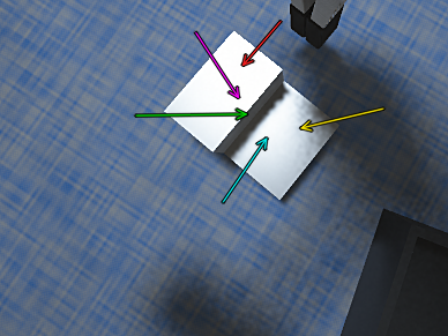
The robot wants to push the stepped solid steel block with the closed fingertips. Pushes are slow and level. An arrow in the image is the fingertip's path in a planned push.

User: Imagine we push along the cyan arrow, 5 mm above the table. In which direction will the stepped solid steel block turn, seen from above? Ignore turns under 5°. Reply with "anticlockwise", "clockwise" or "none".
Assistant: anticlockwise
